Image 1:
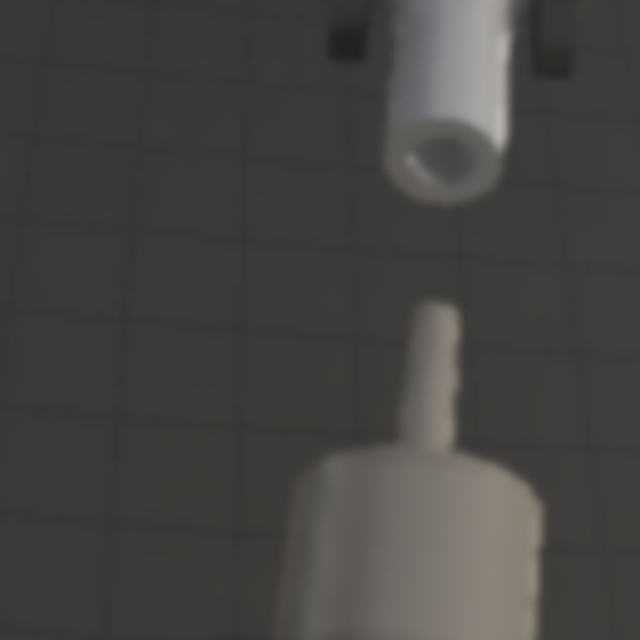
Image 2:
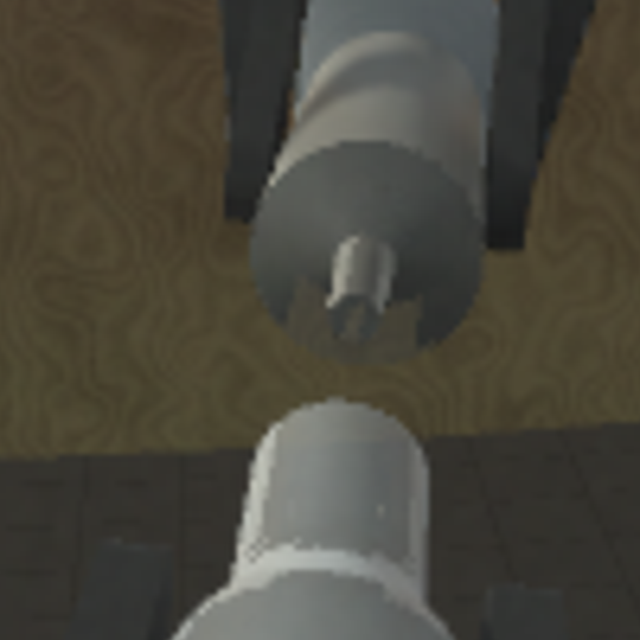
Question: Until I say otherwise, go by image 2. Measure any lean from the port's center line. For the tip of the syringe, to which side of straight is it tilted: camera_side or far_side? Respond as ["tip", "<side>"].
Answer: ["tip", "camera_side"]

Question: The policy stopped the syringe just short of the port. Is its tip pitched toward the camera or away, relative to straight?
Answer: Its tip is pitched toward the camera.

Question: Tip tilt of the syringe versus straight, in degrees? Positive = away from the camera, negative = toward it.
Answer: -6°

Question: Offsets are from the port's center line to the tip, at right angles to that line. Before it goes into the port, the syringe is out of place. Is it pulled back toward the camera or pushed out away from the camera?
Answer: Pulled back

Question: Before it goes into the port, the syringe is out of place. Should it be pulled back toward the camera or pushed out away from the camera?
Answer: Pushed out

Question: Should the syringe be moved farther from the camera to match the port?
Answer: Yes
